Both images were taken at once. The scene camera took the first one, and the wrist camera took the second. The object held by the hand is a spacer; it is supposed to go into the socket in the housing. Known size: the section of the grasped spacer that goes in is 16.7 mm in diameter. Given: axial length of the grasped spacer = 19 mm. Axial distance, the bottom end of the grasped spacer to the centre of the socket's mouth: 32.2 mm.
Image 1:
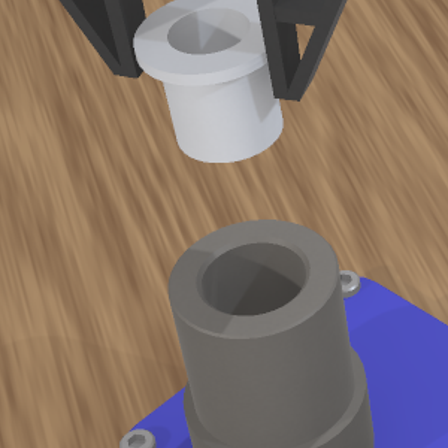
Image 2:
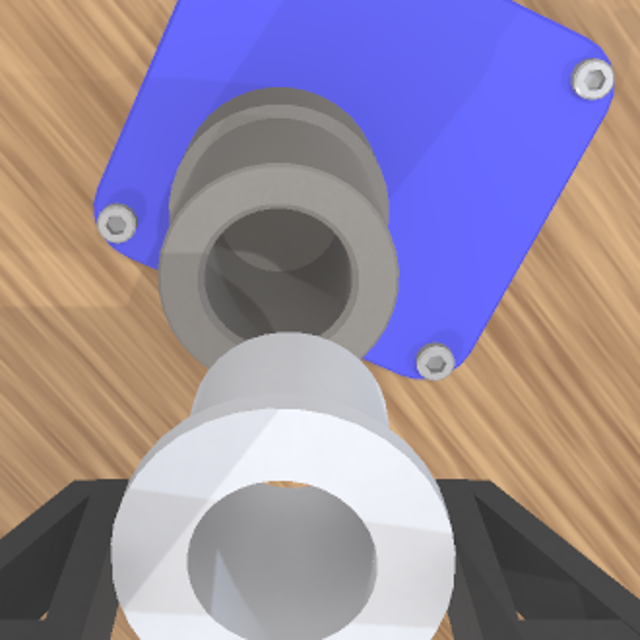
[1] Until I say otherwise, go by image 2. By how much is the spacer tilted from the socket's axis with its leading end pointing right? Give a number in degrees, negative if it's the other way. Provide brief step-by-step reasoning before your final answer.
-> Leading end at (289, 423)
10 mm back along its center line: (286, 490)
If it were straight, that would be at (290, 492)
The difference has a component of 4.6 px left
At about 13.43 px/mm, that's 4.6 / 13.43 = 0.3 mm
Its back end leans asin(0.3 / 10) = 2° that way, so its leading end points right
=> 2
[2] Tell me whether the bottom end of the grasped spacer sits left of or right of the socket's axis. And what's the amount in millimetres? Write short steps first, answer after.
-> Leading end at (289, 423), socket at (278, 281)
Gap along the axis ≈ 32.2 mm
Pushed straight in, it lands at (287, 285)
Its miss has a component of 9.1 px right
Scale that way ≈ 8.37 px/mm
Offset = 9.1 / 8.37 = 1.1 mm
=> 1.1 mm right
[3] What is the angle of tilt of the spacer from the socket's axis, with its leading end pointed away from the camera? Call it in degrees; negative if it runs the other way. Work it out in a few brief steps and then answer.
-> If it were straight, the spacer would be seen about 30° from end-on
It's seen about 29° from end-on
Its back end leans 30 - 29 = 1° toward the camera, so its leading end points away from the camera
=> 1
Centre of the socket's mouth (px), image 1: (253, 275)
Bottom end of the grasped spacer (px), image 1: (230, 129)
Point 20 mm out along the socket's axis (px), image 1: (236, 185)
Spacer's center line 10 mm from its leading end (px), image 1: (219, 77)
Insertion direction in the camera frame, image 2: [0.00, -0.26, 0.97]
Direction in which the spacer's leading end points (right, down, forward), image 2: [0.03, -0.24, 0.97]
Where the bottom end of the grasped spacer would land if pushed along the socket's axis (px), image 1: (258, 278)
